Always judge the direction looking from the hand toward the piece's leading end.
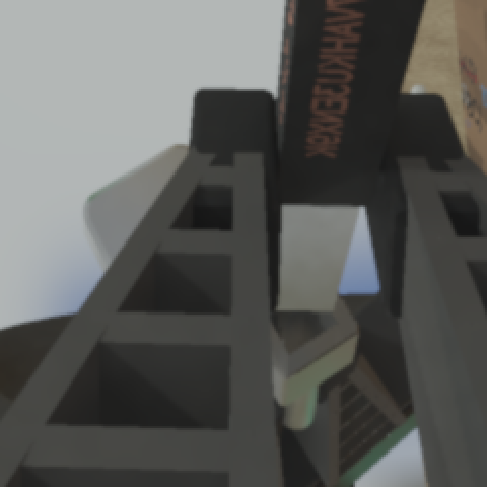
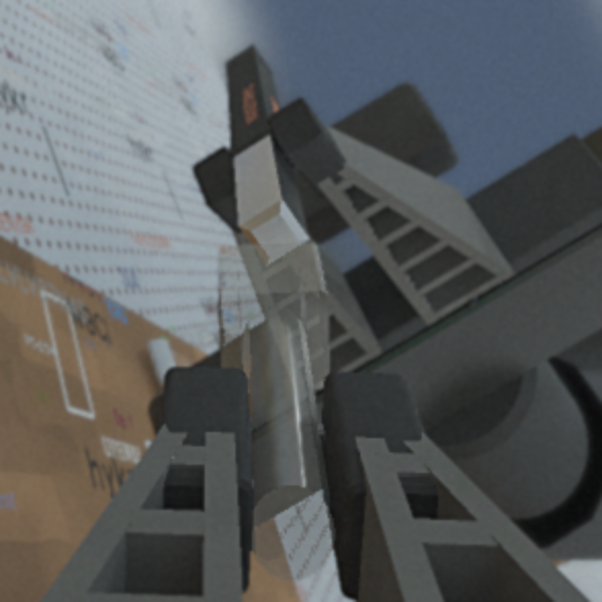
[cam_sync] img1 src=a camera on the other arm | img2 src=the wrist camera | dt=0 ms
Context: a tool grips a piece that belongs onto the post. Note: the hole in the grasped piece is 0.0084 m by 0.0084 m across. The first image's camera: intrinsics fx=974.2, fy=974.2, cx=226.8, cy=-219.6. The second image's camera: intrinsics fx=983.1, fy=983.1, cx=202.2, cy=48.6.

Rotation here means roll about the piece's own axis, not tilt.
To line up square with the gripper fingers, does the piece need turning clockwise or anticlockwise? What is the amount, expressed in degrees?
clockwise, 5 degrees

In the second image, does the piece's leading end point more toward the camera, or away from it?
away

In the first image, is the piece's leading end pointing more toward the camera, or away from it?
toward
